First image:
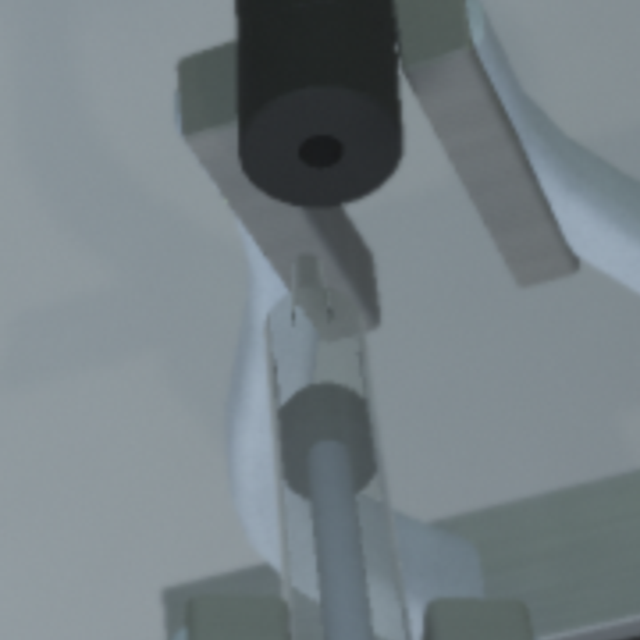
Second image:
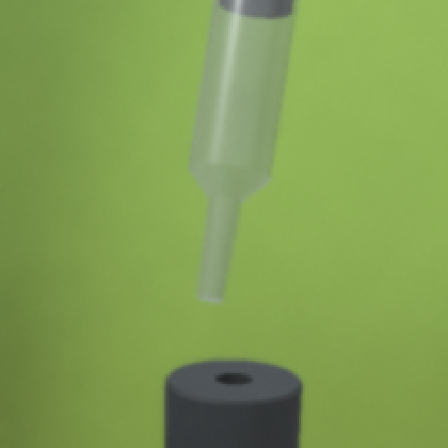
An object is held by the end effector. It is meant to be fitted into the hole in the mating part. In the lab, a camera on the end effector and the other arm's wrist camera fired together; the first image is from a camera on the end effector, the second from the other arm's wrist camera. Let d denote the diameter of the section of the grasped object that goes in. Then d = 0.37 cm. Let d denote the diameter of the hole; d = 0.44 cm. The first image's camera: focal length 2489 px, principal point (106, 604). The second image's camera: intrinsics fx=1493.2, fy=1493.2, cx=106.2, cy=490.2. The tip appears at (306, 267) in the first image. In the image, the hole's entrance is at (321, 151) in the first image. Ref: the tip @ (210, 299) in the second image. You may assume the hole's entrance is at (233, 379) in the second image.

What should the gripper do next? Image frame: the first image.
Swing the object's tail end 22° away from the viewer, pivoting on its tip. Shift the object 1.9 mm to the right and 4.8 mm toward the viewer. Then slide it straight in.
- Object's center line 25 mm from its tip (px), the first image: (320, 386)
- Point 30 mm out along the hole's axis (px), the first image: (332, 387)
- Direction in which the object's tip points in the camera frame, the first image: [0.02, -0.53, 0.85]
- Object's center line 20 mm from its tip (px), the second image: (237, 119)
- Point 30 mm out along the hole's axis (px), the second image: (242, 116)
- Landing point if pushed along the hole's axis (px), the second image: (207, 390)
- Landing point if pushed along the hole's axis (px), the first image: (303, 188)
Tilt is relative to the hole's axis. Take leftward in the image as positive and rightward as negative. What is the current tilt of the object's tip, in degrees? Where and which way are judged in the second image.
7°
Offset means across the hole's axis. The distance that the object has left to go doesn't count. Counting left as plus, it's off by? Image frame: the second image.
3.0 mm
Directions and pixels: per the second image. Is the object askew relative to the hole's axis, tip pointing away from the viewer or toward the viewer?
Toward
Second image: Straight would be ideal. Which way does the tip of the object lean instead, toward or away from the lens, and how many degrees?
Toward the lens, 21°
